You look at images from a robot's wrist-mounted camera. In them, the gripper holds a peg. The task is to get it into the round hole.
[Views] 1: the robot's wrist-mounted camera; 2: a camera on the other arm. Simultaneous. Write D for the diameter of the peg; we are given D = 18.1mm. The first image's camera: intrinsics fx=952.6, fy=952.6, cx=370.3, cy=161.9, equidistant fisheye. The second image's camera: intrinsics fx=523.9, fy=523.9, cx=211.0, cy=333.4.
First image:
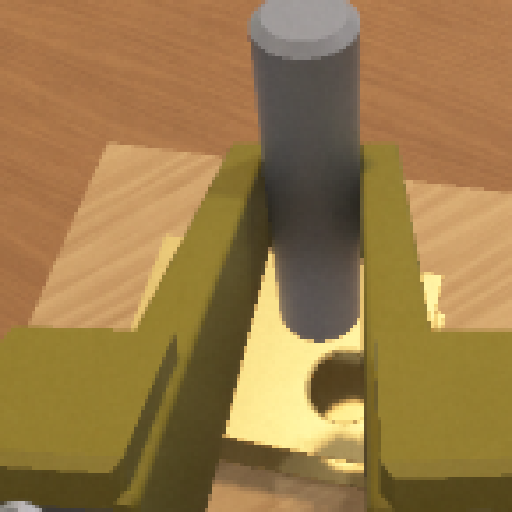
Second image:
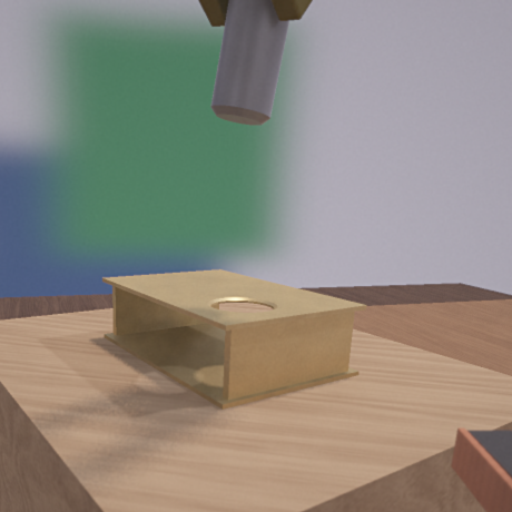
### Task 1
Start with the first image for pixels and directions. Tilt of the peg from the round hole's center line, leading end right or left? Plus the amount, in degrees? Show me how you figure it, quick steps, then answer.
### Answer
Leading end at x=320, y=312
50 mm back along its center line: x=311, y=158
If it were straight, that would be at x=282, y=183
The difference has a component of 34.7 px right
At about 5.5 px/mm, that's 34.7 / 5.5 = 6.3 mm
Its top leans asin(6.3 / 50) = 7° that way, so its leading end points left
So: 7° left
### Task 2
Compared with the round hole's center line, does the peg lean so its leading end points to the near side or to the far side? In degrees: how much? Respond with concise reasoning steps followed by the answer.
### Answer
If it were straight, the peg would be seen about 29° from end-on
It's seen about 34° from end-on
Its top leans 34 - 29 = 5° to the far side, so its leading end points to the near side
So: 5° to the near side
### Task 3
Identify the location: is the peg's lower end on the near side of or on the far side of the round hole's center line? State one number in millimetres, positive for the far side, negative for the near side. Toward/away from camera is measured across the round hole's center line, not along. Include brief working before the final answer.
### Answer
The first image: leading end at x=320, y=312, round hole at x=345, y=385
The second image: leading end at x=239, y=119, round hole at x=242, y=304
Let g be the gap along the axis, d the offset away from the first image's camera, and s the offset to the right in the first image
s ≈ -0.9 mm
In the first image it looks 17.2 mm out along the axis: 0.41 g + 0.91 d = 17.2
In the second image it looks 55.2 mm out along the axis: 0.98 g + 0.19 d - 0.08 s = 55.2
Solving: g = 57.6 mm, d = -7.1 mm
So: -7.1
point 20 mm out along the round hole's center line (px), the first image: x=337, y=355
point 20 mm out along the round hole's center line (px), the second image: x=245, y=245
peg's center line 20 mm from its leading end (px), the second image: x=252, y=47
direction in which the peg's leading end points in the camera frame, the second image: [-0.18, 0.95, 0.25]
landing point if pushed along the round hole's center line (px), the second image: x=231, y=308
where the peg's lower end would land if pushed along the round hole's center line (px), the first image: x=349, y=408
